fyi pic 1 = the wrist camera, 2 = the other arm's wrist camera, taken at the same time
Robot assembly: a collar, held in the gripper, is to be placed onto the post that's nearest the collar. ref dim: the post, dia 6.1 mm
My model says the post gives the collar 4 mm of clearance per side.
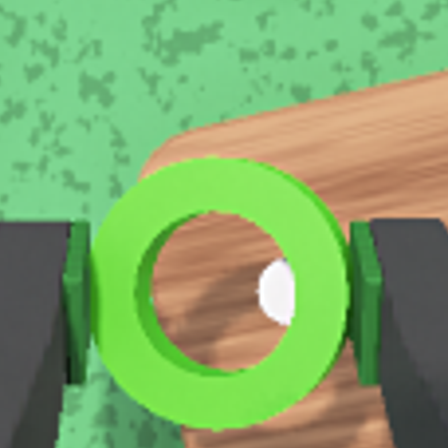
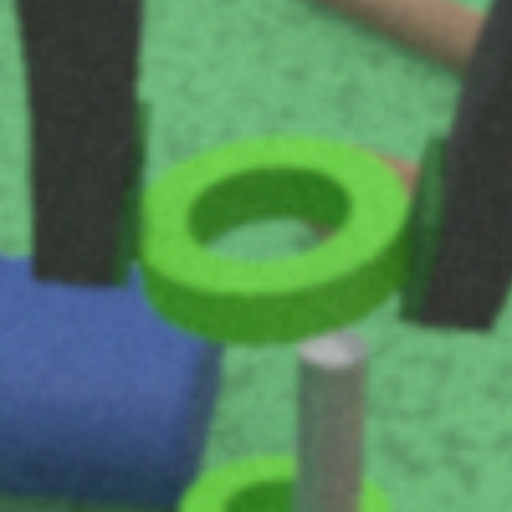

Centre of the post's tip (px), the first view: x=291, y=291
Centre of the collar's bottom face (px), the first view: x=228, y=290
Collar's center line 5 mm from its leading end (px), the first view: x=215, y=293
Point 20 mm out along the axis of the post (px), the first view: x=277, y=287
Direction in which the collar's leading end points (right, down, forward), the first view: [0.22, -0.09, 0.97]
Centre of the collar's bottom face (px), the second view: x=276, y=267
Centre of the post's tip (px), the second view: x=333, y=346
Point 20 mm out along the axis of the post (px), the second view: x=341, y=141
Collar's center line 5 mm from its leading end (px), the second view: x=269, y=218
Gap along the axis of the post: 8 mm
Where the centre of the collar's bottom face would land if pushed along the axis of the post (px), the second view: x=274, y=345
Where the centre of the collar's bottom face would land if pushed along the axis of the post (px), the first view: x=235, y=291
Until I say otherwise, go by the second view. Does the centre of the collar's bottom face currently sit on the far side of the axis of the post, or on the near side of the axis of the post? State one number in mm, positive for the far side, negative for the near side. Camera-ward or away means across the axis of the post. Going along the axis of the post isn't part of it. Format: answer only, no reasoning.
0
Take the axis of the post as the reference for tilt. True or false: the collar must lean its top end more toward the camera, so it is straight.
False
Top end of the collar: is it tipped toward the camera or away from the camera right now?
toward
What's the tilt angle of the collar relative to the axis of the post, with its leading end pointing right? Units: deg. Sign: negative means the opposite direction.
7
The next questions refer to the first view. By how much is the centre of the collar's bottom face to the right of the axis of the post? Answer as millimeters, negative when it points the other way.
-5
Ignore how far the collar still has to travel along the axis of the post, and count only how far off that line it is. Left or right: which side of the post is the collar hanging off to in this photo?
left
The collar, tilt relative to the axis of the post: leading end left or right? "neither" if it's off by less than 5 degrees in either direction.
Right
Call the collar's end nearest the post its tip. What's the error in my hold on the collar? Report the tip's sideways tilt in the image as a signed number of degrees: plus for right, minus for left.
7°
